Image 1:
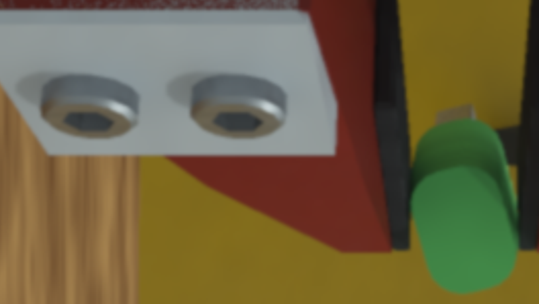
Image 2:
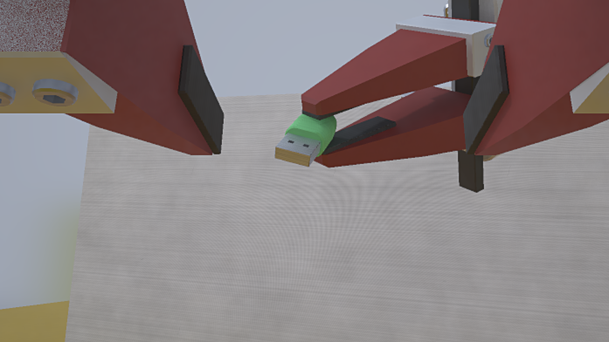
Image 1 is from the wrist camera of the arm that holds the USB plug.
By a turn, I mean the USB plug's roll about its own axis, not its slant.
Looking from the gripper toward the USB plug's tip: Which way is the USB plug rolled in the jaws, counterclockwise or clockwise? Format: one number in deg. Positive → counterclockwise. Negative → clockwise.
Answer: 15
